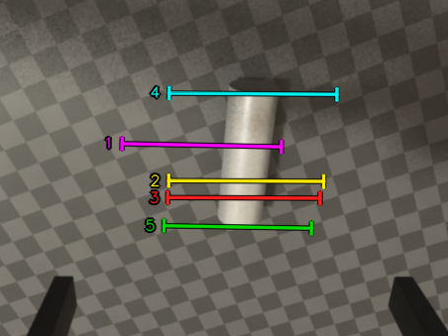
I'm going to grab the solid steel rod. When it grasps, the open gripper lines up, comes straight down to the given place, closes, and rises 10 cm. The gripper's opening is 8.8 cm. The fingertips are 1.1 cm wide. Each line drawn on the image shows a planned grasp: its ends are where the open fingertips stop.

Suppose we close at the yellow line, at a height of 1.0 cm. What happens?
It's held firmly, and lifts cleanly.
